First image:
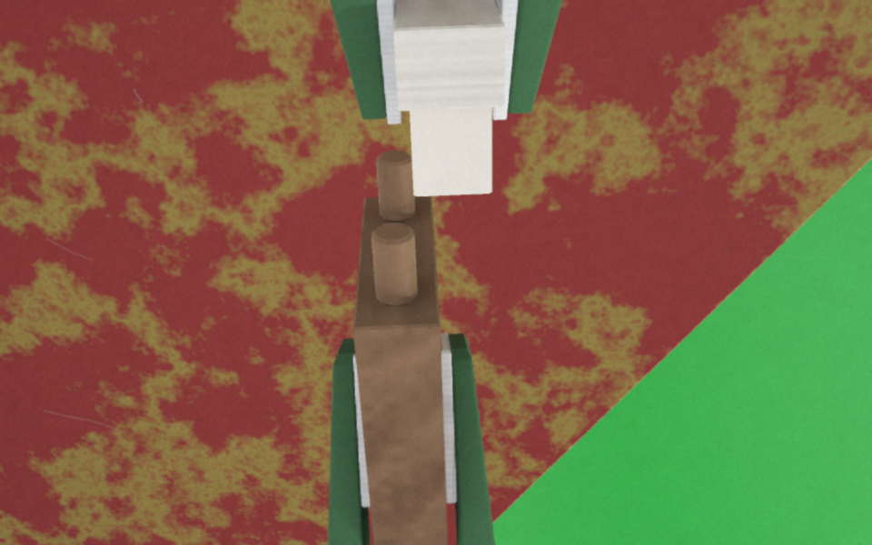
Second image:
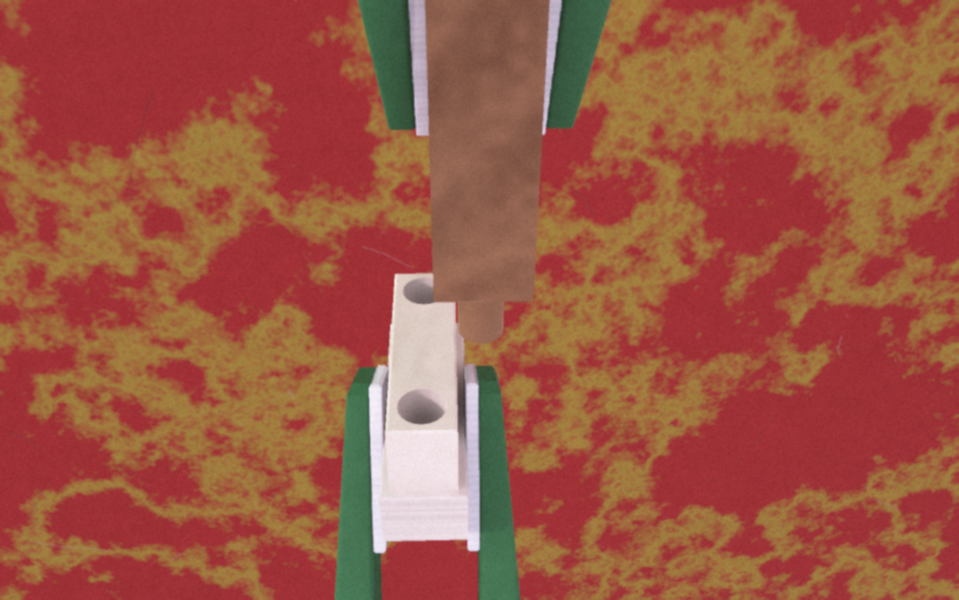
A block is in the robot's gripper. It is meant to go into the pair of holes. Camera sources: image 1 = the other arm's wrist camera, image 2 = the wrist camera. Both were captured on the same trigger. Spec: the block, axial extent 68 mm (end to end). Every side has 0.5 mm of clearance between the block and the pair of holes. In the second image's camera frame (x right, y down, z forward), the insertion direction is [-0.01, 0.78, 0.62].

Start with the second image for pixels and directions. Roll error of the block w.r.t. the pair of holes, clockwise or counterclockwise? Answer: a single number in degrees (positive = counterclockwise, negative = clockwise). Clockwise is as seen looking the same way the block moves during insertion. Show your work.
Across its leading end, its midline runs from (457, 274) to (497, 274)
Matched to the pair of holes, that would run from (457, 274) to (497, 274)
So it's rolled about 0°
Answer: 0
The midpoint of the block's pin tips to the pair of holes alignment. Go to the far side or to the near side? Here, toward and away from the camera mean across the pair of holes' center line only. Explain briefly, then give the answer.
The second image: leading end at (477, 274), pair of holes at (423, 344)
The first image: leading end at (393, 190), pair of holes at (446, 140)
Let g be the gap along the axis, d the offset away from the second image's camera, and s the offset to the right in the second image
s ≈ 9.1 mm
In the second image it looks 11.0 mm out along the axis: 0.75 g + 0.66 d - 0.03 s = 11.0
In the first image it looks 8.1 mm out along the axis: 0.92 g - 0.39 d + 0.01 s = 8.1
Solving: g = 10.8 mm, d = 4.9 mm
Answer: near side
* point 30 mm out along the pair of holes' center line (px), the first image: (450, 299)
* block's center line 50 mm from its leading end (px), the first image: (407, 416)
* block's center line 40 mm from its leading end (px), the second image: (479, 39)
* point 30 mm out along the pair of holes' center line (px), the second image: (417, 189)
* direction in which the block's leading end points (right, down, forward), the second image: [-0.01, 0.78, 0.62]
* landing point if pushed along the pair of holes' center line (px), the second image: (477, 324)
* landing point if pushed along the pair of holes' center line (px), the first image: (389, 131)
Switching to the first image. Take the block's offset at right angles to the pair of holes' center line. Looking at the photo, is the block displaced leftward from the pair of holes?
Yes
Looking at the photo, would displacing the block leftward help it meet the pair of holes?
No
